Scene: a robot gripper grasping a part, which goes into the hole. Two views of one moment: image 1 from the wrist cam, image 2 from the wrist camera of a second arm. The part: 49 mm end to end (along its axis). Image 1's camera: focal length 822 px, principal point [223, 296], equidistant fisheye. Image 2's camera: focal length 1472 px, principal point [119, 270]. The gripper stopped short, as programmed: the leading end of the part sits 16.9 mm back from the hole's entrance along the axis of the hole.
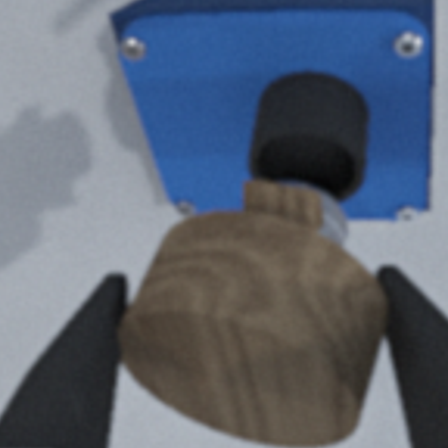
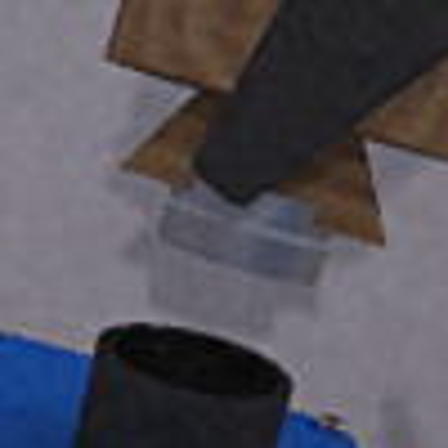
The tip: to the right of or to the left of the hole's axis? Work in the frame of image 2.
right
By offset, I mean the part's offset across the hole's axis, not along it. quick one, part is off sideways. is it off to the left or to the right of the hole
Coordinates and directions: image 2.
to the right
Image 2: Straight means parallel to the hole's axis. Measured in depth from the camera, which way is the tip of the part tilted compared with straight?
Toward the camera
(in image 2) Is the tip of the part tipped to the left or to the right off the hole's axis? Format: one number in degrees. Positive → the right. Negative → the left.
-3
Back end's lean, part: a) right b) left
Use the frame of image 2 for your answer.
a
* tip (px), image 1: [299, 215]
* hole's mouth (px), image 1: [306, 170]
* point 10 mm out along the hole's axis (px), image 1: [302, 200]
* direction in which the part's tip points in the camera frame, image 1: [0.33, -0.80, 0.51]
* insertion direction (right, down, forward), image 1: [0.16, -0.84, 0.52]
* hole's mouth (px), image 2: [195, 361]
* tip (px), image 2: [236, 261]
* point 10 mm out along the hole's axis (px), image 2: [210, 300]
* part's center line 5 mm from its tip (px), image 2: [245, 229]
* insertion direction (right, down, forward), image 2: [-0.22, 0.94, 0.27]
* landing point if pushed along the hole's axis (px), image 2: [209, 365]
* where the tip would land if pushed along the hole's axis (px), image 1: [306, 164]
